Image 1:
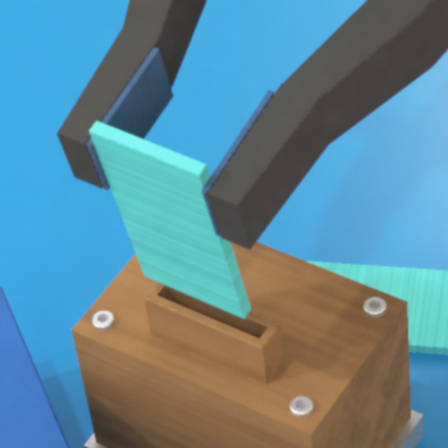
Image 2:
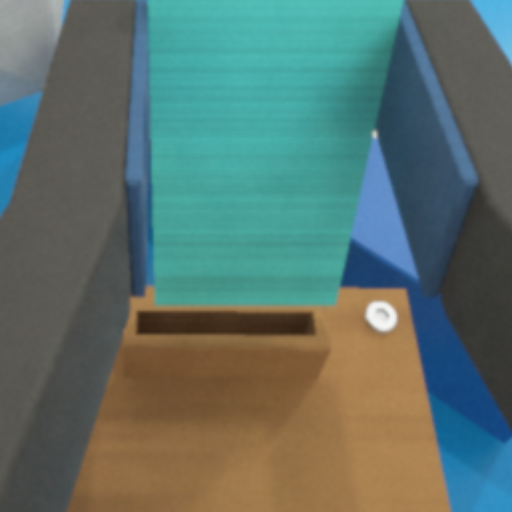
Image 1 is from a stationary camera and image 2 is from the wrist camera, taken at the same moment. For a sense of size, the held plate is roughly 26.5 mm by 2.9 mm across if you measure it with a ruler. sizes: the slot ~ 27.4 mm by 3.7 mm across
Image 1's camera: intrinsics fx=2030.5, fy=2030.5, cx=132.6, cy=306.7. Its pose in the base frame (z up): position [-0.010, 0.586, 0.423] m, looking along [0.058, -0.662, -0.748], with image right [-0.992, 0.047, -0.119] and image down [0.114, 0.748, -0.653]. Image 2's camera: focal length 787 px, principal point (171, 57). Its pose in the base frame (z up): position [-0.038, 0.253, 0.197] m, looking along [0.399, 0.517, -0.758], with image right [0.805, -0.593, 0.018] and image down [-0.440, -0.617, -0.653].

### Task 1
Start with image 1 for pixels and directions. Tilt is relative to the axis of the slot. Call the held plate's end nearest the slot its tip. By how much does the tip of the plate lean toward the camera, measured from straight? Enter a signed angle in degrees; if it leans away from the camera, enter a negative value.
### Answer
-9°
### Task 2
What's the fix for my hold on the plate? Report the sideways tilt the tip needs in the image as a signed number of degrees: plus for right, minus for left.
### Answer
-6°
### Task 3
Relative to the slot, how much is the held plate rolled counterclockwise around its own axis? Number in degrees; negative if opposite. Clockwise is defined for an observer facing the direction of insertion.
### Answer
0
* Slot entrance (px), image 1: (211, 311)
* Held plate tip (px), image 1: (197, 292)
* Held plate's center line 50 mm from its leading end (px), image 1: (153, 165)
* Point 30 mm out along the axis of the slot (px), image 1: (199, 219)
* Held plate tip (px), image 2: (244, 298)
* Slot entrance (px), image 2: (225, 322)
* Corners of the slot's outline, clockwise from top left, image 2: (136, 310), (313, 311), (316, 335), (135, 334)
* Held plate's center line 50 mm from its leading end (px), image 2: (270, 25)
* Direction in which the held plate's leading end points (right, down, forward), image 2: [0.00, 0.78, 0.62]
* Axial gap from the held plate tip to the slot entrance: 6 mm
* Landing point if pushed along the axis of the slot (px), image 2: (240, 315)
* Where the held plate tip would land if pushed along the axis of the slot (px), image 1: (199, 311)
